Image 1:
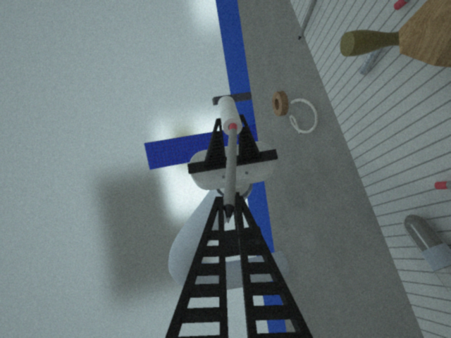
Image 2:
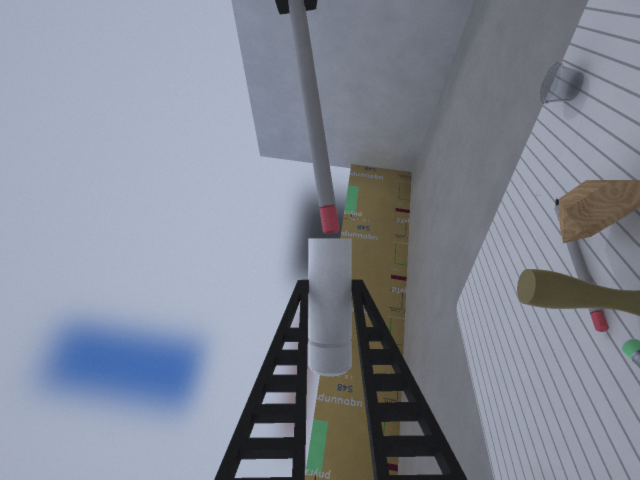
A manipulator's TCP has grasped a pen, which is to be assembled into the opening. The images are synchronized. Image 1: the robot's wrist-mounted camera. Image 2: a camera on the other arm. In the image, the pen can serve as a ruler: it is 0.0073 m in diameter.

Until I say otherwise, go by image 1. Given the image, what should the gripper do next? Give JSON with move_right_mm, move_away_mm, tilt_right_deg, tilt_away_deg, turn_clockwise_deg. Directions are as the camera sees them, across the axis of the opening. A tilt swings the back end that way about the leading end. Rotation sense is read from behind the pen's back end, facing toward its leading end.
{"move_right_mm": -1.0, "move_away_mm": 2.1, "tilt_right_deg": 8, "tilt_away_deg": 4, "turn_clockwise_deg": 0}
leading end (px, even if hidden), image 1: (233, 126)
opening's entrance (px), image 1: (232, 127)
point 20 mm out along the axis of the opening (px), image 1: (235, 137)
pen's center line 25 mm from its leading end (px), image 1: (232, 139)
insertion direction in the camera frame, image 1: [-0.12, -0.60, 0.79]
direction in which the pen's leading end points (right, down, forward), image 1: [0.04, -0.59, 0.81]
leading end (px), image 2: (331, 233)
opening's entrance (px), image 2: (330, 238)
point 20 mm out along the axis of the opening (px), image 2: (330, 192)
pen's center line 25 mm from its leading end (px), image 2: (323, 176)
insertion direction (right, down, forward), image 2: [0.00, 1.00, 0.02]
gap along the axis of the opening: 2.3 mm
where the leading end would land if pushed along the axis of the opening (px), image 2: (331, 238)
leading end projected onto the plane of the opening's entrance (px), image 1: (233, 124)
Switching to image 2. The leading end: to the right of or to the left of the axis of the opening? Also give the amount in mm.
0.7 mm right
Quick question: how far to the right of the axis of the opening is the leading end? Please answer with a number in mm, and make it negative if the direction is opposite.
0.7
